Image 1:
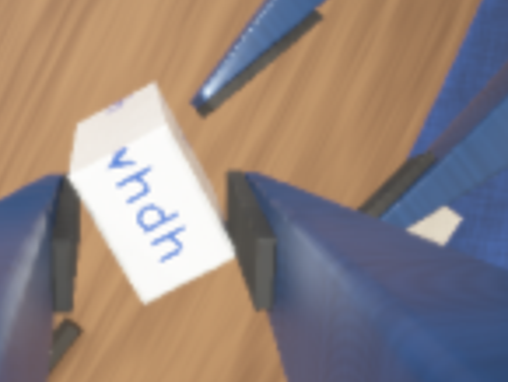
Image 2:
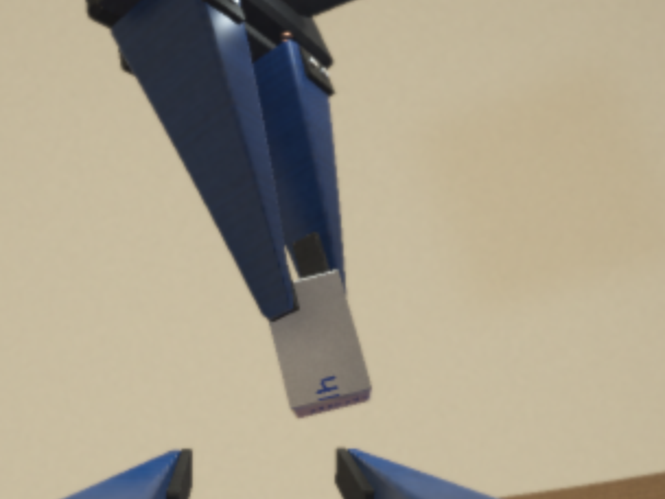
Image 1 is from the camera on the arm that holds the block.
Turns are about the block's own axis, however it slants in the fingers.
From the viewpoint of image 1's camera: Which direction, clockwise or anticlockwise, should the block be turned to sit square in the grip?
Clockwise
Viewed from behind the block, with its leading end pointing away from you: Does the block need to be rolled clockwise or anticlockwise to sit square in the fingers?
Clockwise
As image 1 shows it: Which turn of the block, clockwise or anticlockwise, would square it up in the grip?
Clockwise
